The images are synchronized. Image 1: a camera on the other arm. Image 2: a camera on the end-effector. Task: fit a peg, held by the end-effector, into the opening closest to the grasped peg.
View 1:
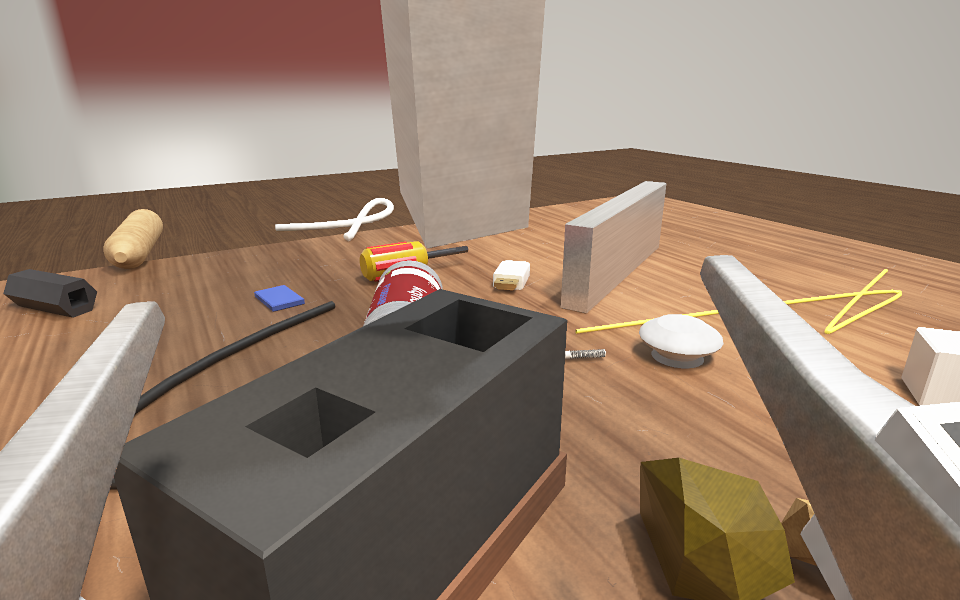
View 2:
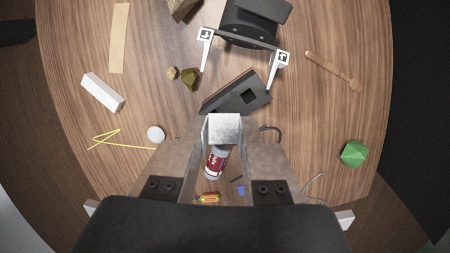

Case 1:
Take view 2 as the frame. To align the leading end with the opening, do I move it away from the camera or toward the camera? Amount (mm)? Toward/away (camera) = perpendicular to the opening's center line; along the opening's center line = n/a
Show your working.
View 2: leading end at (217, 122), opening at (216, 118)
View 1: leading end at (461, 211), opening at (469, 323)
Let g be the gap along the axis, d the offset away from view 2's camera, and s the offset to the right in view 2
s ≈ 2.9 mm
In view 2 it looks 5.7 mm out along the axis: 0.37 g + 0.93 d - 0.01 s = 5.7
In view 1 it looks 28.0 mm out along the axis: 0.91 g + 0.4 d - 0.06 s = 28.0
Solving: g = 34.2 mm, d = -7.5 mm
Answer: Away, 7.5 mm
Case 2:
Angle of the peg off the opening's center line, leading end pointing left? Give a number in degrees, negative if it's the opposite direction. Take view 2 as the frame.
3
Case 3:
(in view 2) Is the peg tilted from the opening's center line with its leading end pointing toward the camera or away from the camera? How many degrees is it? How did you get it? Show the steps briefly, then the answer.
Leading end at (217, 122)
50 mm back along its center line: (220, 124)
If it were straight, that would be at (214, 140)
The difference has a component of 14.5 px toward the camera
At about 0.82 px/mm, that's 14.5 / 0.82 = 17.7 mm
Its rear end leans asin(17.7 / 50) = 21° that way, so its leading end points away from the camera
Answer: Away, 21 deg
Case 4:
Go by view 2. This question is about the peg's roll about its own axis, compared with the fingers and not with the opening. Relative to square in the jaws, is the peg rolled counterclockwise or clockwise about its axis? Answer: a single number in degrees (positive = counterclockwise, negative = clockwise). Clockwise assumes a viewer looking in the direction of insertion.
1
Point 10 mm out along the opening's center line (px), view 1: (469, 290)
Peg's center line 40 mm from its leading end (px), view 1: (458, 47)
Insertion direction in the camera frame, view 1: [0.01, 0.93, 0.37]
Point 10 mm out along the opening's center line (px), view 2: (215, 120)
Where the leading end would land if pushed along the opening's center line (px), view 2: (219, 113)
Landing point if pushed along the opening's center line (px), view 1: (463, 334)
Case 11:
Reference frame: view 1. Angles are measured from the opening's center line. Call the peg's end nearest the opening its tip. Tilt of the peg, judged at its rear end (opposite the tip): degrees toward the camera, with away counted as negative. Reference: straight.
21°
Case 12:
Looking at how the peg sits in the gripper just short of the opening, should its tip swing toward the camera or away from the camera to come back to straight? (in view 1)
Its tip should swing 21° toward the camera.
